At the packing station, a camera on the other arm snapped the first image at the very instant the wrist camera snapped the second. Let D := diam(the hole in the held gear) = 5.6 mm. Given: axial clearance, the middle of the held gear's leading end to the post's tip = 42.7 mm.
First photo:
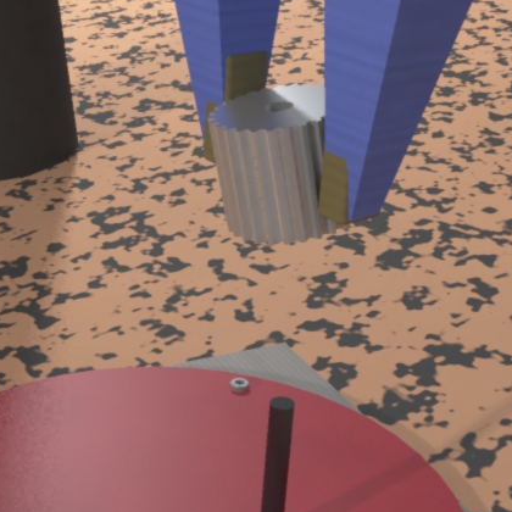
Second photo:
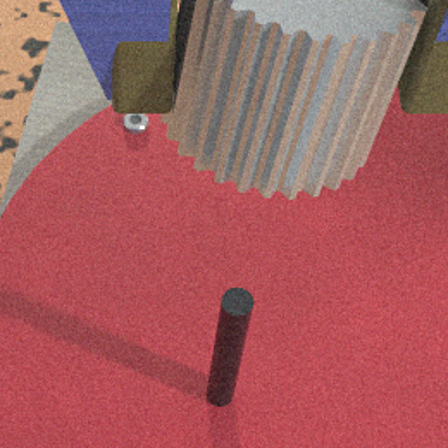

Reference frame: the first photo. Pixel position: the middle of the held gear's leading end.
[295, 215]

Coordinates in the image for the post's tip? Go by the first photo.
[282, 402]

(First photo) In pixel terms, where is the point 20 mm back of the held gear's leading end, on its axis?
[280, 116]

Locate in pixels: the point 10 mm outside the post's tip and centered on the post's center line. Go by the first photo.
[286, 360]

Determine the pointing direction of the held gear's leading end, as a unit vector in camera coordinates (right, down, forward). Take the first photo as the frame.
[0.15, 0.89, 0.43]

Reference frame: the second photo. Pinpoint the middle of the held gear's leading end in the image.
[265, 122]

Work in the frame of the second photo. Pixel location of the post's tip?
[237, 301]

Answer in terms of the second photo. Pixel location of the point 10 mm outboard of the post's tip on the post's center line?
[243, 268]

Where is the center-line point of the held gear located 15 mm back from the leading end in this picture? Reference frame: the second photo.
[296, 19]

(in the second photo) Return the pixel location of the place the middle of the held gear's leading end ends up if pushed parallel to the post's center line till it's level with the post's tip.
[234, 293]

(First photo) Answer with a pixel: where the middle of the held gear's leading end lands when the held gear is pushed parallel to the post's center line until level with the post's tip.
[278, 405]

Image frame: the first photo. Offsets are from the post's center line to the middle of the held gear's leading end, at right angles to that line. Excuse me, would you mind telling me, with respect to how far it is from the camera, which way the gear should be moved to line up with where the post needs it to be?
Farther from the camera

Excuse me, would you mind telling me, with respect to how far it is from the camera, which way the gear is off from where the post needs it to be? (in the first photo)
Too near the camera

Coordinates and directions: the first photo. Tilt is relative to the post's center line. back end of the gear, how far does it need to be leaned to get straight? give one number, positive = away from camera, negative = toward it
+2°

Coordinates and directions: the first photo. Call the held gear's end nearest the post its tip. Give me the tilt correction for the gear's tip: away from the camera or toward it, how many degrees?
Toward the camera, 2°

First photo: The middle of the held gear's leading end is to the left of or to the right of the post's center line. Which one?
Left

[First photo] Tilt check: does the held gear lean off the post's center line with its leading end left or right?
Right

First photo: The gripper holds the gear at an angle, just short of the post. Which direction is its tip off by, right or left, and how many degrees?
Right, 13 degrees
